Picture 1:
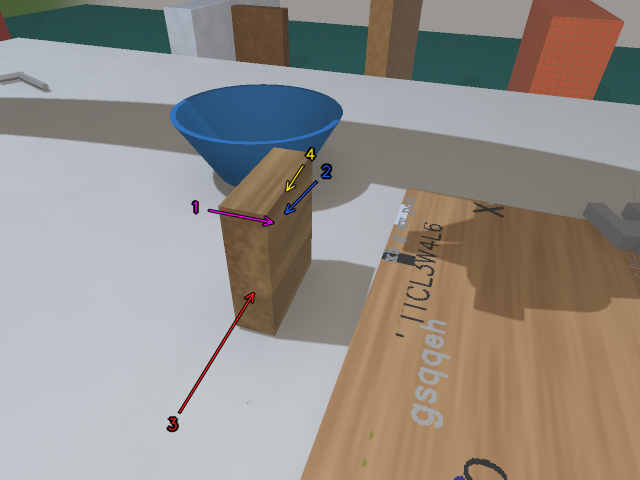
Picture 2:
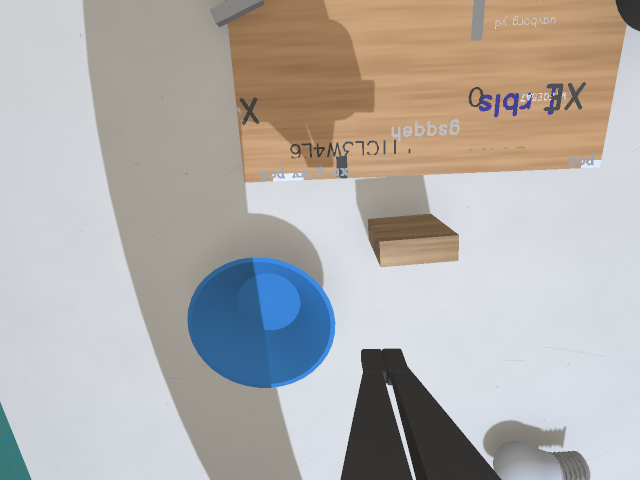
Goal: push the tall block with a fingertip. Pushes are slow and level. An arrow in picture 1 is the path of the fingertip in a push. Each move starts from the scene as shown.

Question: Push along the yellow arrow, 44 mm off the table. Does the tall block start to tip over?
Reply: No.

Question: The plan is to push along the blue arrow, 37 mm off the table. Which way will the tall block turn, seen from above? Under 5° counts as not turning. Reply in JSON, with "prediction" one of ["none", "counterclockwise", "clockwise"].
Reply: {"prediction": "none"}

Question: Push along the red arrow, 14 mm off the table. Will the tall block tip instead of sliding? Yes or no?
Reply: No
